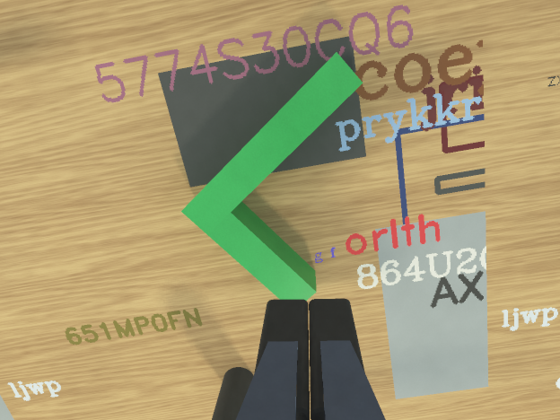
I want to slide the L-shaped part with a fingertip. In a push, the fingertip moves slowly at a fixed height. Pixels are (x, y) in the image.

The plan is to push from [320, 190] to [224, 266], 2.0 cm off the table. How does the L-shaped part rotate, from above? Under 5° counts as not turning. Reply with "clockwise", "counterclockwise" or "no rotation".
clockwise
